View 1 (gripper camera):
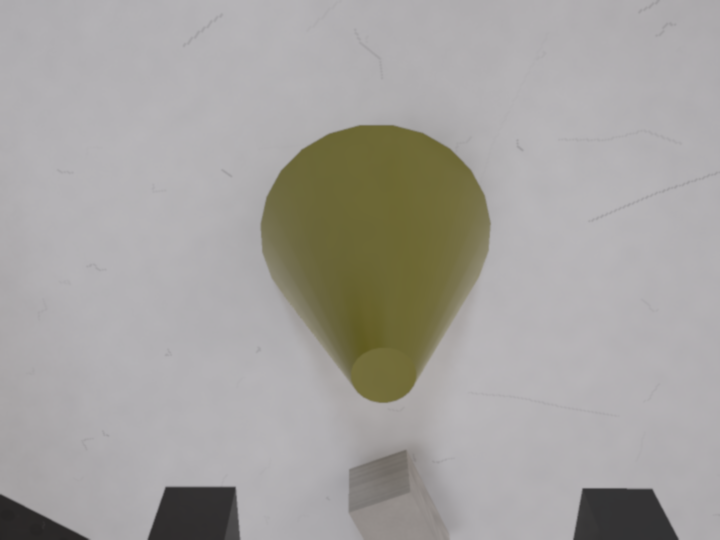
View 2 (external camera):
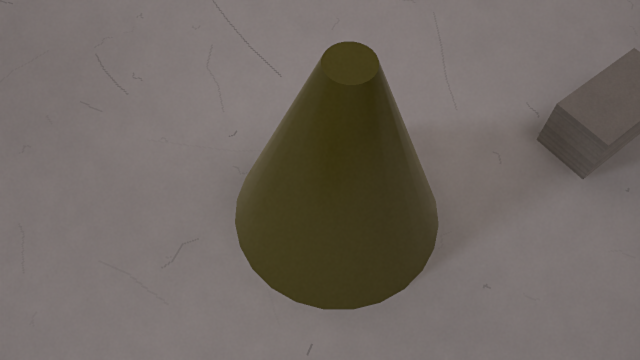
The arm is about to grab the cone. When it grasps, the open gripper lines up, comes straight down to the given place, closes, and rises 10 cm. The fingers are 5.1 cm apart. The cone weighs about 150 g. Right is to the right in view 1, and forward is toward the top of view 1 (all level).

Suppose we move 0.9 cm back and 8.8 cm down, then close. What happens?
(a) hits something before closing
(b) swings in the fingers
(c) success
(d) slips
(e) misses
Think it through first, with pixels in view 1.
Open fingertips: (291, 308) and (480, 309)
Their height above the table: 5.6 cm
Way in: clear.
The fingers overlap it by 2.8 cm from their tips.
Width at the pads: 3.5 cm
Once gripped, the pads press on it about 20° from head-on.
Weight: about 150 g
Center of mass: (377, 270), 0.3 cm horizontally from the middle of where it's gripped
The pads can hold that.
Answer: c
